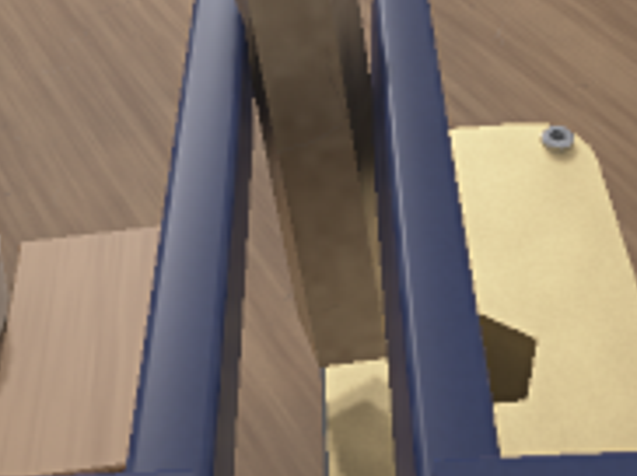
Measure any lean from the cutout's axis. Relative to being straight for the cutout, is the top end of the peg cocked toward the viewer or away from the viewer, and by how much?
Toward the viewer, 3°
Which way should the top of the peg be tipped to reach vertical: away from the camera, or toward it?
away
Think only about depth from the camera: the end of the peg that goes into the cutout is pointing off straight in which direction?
Away from the camera
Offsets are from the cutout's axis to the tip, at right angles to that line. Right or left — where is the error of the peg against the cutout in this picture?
Left
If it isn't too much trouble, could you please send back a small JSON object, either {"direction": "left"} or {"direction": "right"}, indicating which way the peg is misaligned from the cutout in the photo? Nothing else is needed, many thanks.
{"direction": "left"}
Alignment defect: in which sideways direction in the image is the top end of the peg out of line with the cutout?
Left
